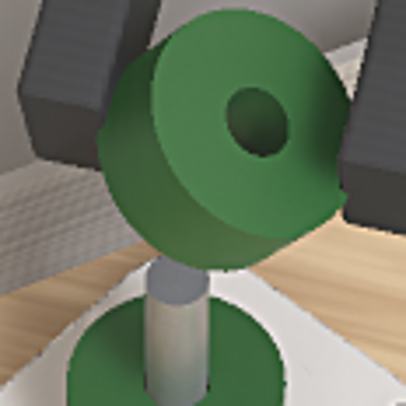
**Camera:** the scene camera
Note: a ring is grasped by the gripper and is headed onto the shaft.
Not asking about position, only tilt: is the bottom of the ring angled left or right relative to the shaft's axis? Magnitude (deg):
Left, 30 degrees

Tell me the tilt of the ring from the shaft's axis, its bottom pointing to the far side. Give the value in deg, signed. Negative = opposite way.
15

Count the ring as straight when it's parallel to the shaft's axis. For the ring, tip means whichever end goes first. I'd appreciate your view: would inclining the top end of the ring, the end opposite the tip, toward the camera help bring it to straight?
No

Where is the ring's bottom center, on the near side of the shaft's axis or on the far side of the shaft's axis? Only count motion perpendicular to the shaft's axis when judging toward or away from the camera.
Far side

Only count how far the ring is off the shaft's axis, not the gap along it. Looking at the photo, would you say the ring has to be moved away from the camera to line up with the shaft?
No
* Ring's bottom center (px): (199, 159)
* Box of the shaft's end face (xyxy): [144, 253, 209, 305]
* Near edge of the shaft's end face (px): (176, 305)
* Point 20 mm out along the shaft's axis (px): (177, 177)
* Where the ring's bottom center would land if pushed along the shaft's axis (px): (198, 268)
